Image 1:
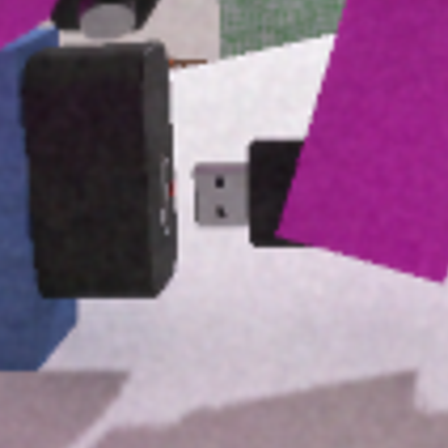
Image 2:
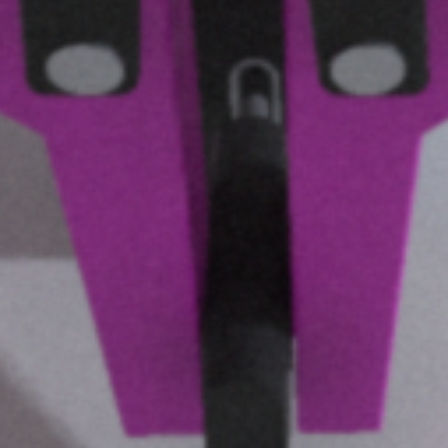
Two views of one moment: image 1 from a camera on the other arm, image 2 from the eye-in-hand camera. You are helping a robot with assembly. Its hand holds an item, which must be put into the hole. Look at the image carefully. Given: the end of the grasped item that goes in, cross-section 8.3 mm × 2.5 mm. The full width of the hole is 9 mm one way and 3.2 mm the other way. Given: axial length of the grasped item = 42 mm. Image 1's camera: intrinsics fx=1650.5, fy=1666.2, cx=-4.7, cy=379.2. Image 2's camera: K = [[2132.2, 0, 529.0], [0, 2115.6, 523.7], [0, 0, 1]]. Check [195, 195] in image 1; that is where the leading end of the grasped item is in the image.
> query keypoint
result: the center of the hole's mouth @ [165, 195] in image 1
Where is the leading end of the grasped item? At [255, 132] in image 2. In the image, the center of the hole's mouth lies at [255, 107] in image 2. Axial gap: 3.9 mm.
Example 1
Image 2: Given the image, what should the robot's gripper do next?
It's lined up and straight, so push it straight in.
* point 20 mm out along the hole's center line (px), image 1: [324, 191]
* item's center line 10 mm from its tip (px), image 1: [274, 193]
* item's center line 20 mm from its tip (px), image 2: [250, 267]
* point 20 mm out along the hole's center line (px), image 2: [252, 238]
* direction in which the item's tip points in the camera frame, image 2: [-0.07, -0.69, 0.72]
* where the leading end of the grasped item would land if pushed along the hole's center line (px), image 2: [255, 108]
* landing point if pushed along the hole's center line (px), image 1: [165, 196]
